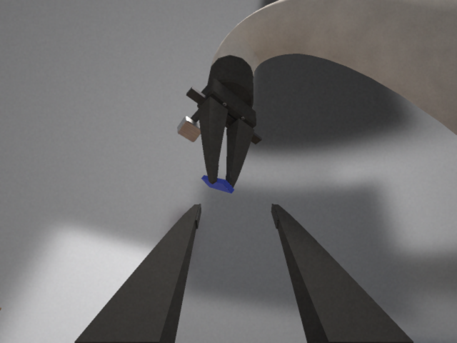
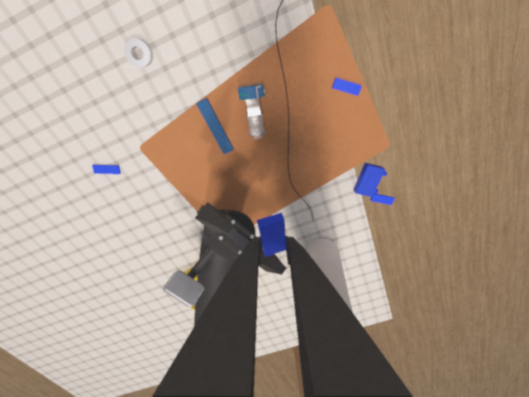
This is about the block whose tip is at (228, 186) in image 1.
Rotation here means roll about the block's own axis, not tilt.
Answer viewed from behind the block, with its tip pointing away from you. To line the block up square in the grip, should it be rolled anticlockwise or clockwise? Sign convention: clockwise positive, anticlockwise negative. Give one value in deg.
17

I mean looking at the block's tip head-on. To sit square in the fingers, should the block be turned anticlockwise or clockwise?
Anticlockwise

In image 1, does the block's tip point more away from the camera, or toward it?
Toward

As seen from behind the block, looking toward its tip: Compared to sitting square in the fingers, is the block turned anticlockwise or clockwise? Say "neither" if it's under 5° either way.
Anticlockwise
